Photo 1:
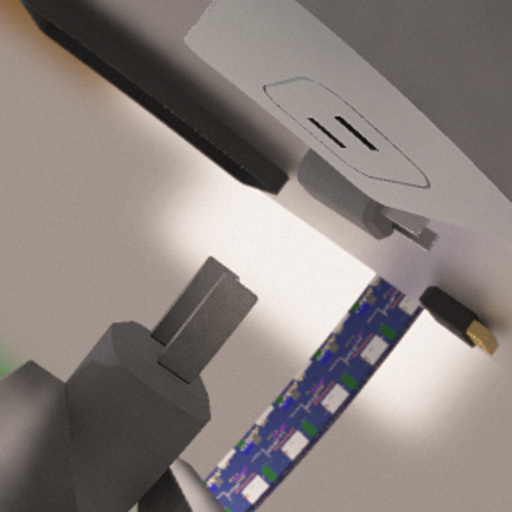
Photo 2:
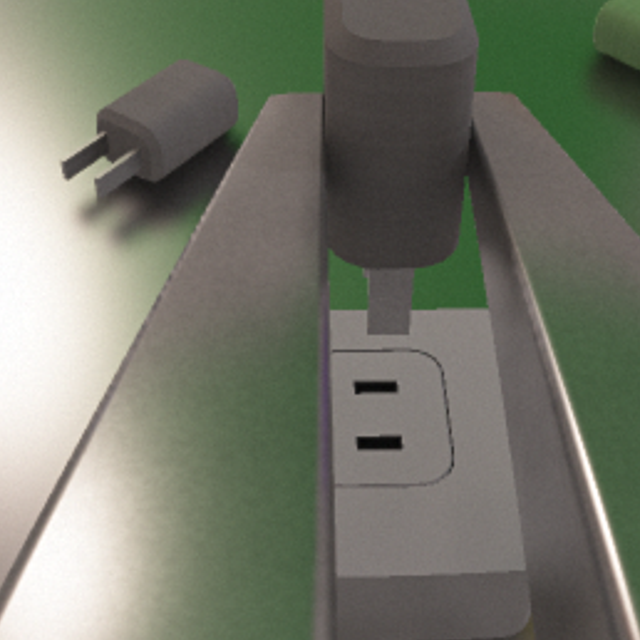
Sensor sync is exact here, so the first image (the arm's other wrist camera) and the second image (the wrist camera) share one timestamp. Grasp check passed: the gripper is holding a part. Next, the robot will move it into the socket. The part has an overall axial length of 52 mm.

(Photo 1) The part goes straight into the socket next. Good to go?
Yes. It's lined up and straight, so guide it straight in.
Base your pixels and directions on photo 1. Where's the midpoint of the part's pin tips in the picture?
[233, 274]
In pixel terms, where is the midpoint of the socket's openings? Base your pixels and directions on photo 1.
[340, 133]
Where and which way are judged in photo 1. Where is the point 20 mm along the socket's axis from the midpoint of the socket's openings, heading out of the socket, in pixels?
[263, 236]
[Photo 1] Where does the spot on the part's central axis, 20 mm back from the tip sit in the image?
[154, 375]
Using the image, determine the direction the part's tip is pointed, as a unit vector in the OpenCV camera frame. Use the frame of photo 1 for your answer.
[0.60, -0.80, -0.09]
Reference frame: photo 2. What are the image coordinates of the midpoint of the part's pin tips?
[385, 303]
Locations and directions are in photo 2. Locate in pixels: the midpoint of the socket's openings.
[377, 414]
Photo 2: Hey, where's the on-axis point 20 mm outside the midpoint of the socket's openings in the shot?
[383, 336]
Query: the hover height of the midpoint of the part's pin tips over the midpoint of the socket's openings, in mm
27.5
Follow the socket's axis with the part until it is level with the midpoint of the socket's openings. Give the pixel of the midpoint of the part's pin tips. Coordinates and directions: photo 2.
[377, 413]
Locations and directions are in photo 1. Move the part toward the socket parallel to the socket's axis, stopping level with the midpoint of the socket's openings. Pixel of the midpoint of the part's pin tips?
[340, 133]
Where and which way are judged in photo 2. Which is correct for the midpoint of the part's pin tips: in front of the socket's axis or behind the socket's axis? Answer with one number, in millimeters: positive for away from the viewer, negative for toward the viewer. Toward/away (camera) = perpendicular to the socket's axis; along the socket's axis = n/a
0.1
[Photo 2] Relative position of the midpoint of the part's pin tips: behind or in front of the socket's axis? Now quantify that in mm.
0.1 mm behind
